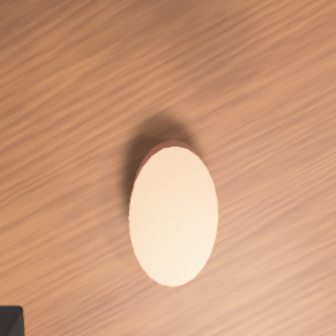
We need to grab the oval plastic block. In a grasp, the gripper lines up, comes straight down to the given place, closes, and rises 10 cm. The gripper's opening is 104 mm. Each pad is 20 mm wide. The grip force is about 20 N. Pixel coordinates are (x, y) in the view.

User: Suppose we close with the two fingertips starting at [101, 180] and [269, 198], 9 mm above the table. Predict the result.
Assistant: It's held firmly, and lifts cleanly.
